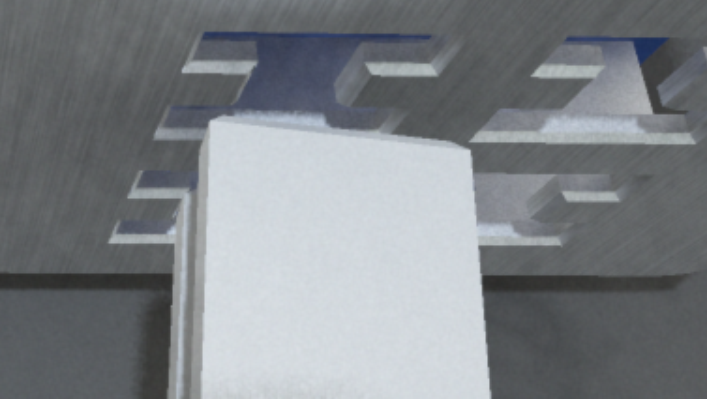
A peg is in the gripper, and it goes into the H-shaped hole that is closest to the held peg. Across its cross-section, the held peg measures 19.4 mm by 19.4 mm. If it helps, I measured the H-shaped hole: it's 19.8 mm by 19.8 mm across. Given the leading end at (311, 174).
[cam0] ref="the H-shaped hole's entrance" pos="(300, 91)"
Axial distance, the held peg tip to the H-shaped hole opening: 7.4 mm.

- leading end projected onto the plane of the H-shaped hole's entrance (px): (299, 91)

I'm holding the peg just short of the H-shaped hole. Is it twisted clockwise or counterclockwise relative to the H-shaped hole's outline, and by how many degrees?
Counterclockwise, 3 degrees.

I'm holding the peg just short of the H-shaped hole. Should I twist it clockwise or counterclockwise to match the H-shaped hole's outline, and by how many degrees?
Clockwise, 3 degrees.

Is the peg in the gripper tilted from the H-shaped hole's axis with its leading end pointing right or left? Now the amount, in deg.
7° right

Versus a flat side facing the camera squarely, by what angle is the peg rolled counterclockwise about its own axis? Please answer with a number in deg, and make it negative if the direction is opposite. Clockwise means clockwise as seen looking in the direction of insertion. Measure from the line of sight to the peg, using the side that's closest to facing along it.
-12

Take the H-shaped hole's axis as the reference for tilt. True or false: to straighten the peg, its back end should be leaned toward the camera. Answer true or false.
false
